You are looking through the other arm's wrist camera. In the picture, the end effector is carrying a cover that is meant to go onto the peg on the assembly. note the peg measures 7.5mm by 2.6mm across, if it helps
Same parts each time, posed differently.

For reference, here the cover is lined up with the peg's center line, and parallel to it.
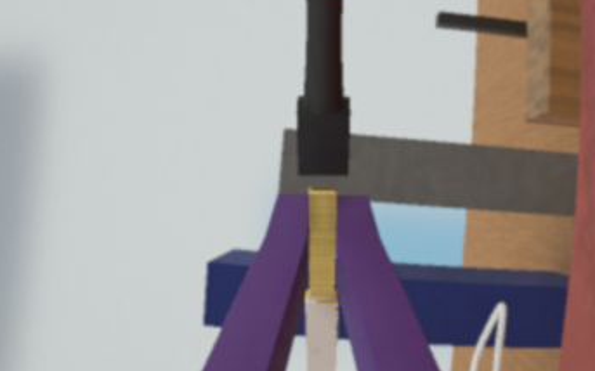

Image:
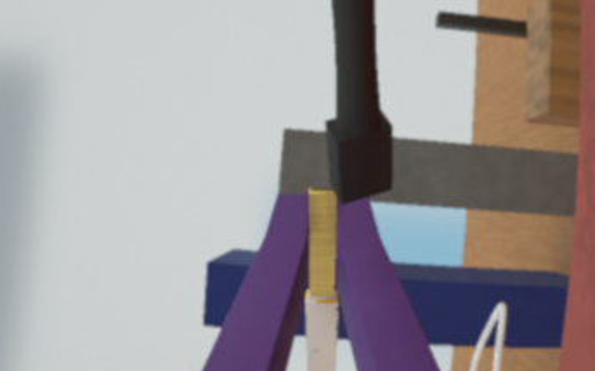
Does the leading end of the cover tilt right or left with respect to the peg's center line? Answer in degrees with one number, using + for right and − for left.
4

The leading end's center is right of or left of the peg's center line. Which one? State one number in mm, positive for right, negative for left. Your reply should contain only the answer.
9.6

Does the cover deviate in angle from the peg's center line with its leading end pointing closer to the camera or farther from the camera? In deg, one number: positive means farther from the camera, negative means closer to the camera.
6

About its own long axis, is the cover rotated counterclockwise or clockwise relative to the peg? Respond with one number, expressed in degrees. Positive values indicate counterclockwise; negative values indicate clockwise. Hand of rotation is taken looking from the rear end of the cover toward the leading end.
19

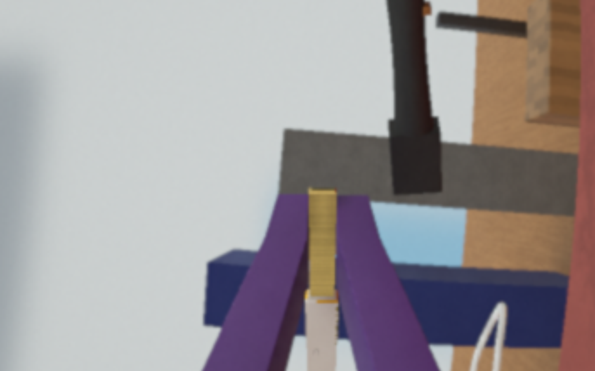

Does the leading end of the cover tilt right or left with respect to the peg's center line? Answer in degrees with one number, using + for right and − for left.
8

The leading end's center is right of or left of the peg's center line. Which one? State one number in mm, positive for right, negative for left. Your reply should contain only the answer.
25.2

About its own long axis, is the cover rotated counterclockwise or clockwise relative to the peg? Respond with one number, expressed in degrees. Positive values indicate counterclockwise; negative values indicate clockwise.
-4
